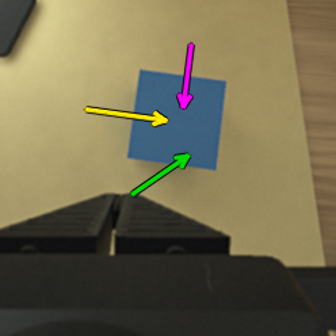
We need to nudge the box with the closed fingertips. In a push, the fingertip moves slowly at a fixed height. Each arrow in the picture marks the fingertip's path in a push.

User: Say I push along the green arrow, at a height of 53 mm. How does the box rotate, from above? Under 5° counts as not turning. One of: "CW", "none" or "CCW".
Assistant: CCW

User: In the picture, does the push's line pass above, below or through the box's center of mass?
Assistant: Below it

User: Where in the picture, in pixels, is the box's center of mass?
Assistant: (173, 123)
